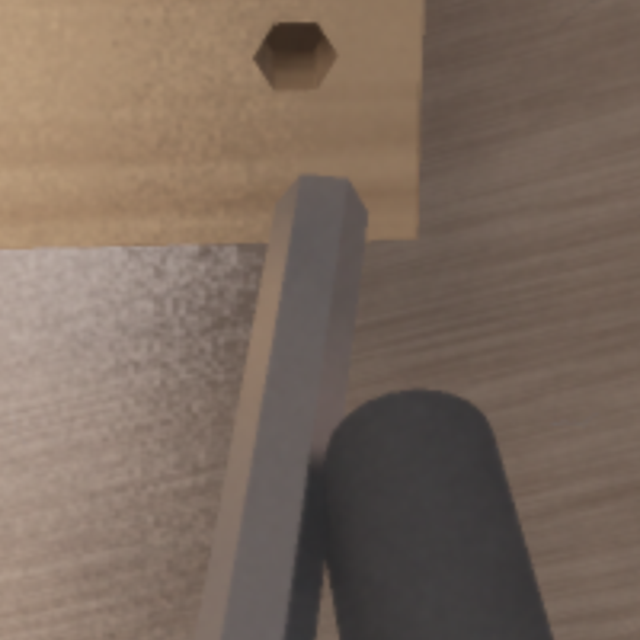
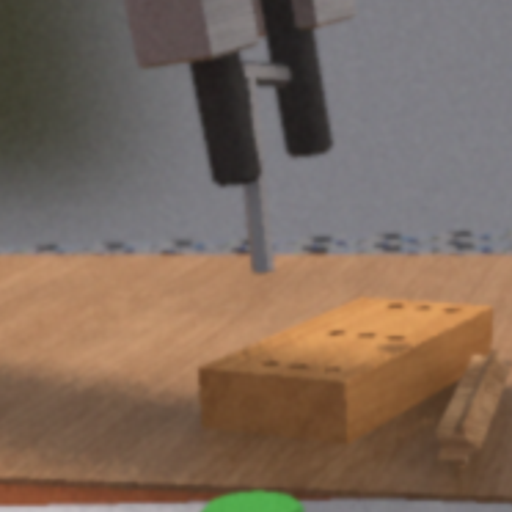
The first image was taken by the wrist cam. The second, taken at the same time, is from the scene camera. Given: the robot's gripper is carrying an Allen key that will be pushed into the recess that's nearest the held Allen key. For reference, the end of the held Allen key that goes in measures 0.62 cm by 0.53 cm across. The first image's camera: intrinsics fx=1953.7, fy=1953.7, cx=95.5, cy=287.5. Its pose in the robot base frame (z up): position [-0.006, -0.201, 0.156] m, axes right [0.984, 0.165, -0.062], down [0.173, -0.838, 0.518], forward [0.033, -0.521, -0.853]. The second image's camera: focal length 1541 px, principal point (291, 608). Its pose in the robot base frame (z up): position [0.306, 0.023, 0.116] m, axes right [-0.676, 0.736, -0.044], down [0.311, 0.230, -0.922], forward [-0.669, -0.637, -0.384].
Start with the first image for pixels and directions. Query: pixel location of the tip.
(322, 205)
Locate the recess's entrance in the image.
(295, 57)
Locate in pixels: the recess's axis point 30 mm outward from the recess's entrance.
(307, 252)
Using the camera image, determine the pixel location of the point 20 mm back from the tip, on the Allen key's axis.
(290, 409)
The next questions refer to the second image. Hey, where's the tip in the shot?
(263, 273)
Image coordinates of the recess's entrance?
(269, 363)
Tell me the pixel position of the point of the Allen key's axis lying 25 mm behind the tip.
(253, 175)
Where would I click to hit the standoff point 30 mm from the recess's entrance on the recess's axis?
(263, 251)
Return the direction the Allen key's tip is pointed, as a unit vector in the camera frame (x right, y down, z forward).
[0.10, 0.97, 0.21]
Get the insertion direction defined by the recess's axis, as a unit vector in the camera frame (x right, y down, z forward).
[0.04, 0.92, 0.38]
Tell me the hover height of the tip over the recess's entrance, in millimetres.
24.5
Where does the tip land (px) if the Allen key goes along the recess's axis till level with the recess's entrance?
(268, 364)
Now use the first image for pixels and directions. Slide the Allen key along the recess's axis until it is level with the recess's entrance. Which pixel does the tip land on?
(310, 51)
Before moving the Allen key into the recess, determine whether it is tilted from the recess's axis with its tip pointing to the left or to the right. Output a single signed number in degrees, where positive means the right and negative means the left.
8
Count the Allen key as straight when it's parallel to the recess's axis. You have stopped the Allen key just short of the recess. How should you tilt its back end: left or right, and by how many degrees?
Right, 8°
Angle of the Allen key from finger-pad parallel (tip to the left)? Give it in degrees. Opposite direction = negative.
-12
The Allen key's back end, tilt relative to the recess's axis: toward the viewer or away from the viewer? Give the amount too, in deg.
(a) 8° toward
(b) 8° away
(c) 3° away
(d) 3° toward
b
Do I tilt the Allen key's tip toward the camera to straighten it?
No.
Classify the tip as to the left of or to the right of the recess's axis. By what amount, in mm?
1.2 mm right
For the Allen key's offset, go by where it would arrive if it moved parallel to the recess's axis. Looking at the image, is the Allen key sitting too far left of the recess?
No
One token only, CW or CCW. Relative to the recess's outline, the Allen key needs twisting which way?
CCW
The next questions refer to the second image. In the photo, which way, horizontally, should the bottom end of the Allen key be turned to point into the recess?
Left
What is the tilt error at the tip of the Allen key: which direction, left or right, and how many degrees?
Right, 3°
